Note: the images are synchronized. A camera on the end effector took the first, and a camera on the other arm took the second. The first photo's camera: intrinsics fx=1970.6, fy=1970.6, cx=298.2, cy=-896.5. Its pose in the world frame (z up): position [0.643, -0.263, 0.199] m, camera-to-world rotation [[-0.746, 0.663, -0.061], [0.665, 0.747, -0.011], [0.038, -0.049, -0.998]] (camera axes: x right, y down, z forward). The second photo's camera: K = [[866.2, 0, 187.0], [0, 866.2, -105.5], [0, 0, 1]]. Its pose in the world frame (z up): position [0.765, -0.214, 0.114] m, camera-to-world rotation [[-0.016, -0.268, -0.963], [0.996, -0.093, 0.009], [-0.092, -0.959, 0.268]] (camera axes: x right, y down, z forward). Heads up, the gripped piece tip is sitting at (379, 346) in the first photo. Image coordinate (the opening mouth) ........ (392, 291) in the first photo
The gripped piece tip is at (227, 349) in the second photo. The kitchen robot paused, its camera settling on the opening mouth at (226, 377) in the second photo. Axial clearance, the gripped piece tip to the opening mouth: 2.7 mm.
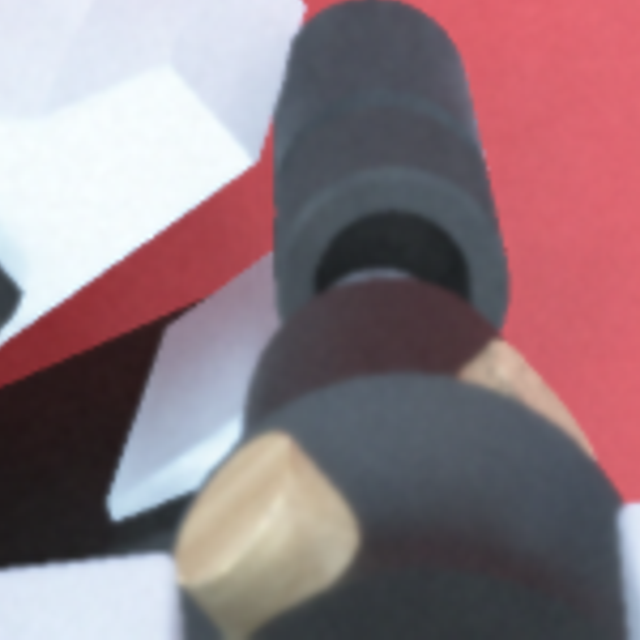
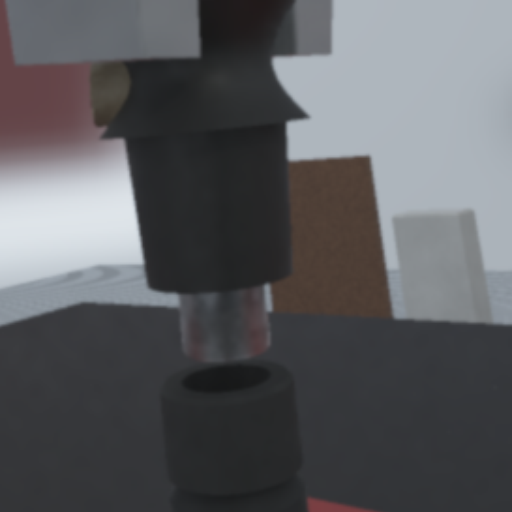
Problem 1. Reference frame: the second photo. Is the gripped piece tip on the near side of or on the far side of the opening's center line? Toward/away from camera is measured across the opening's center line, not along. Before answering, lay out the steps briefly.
The second photo: tip at (227, 349), opening at (226, 377)
The first photo: tip at (379, 346), opening at (392, 291)
Let g be the gap along the axis, d the offset away from the second photo's camera, and s the offset to the right in the second photo
s ≈ 0.4 mm
In the second photo it looks 2.3 mm out along the axis: 0.97 g + 0.26 d = 2.3
In the first photo it looks -1.0 mm across the axis (right is positive): 0.82 d + 0.58 s = -1.0
Solving: g = 2.8 mm, d = -1.5 mm
Answer: Near side
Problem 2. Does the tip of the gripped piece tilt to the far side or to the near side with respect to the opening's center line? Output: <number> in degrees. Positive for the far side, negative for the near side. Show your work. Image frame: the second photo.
If it were straight, the gripped piece would be seen about 76° from end-on
It's seen about 76° from end-on
Its tail end leans 76 - 76 = 0°
Answer: 0
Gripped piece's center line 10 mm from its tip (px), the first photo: (391, 475)
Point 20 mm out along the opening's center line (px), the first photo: (422, 557)
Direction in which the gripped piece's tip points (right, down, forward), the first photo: [-0.01, 0.04, 1.00]
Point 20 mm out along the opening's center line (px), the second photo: (204, 155)
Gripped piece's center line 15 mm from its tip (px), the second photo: (210, 179)
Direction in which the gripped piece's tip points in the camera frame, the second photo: [0.10, 0.97, -0.24]
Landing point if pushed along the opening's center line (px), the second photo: (230, 382)
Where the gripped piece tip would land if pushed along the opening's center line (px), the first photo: (376, 315)
